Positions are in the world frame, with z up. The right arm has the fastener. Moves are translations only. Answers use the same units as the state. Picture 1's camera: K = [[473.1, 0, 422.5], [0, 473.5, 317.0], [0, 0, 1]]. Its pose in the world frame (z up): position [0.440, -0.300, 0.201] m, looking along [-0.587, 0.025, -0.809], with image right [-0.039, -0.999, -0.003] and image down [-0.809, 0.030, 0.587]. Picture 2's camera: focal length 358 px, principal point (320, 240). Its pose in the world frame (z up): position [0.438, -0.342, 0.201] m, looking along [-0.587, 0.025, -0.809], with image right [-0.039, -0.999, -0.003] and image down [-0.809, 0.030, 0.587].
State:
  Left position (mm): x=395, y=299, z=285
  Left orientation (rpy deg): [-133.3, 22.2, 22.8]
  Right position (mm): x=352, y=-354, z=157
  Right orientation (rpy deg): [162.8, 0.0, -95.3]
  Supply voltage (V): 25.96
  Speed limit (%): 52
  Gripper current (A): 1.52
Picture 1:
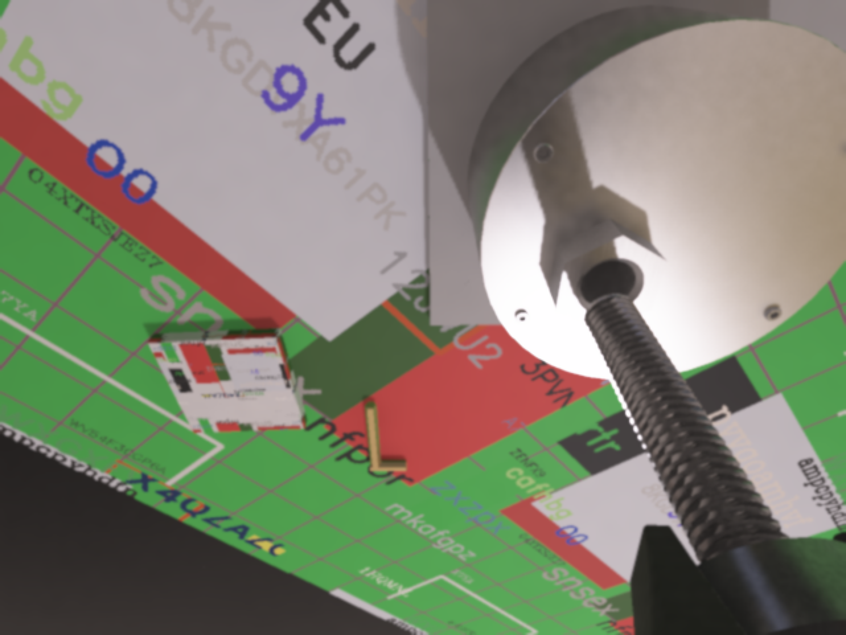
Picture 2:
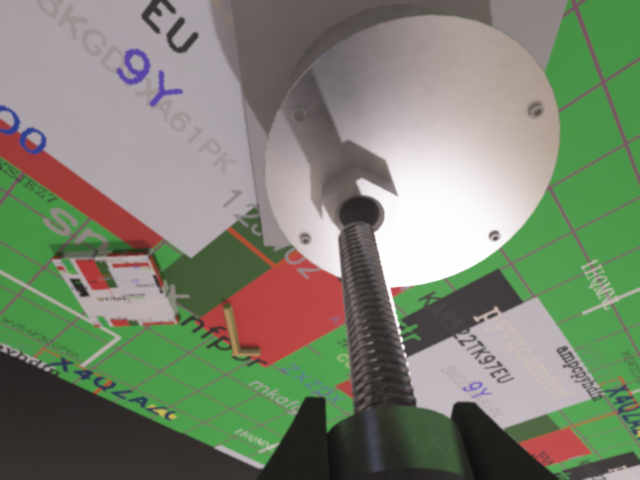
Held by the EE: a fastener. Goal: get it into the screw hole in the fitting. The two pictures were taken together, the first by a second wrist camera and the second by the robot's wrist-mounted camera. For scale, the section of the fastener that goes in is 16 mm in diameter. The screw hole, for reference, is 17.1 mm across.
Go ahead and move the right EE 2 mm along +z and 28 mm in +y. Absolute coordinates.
x=352, y=-326, z=159
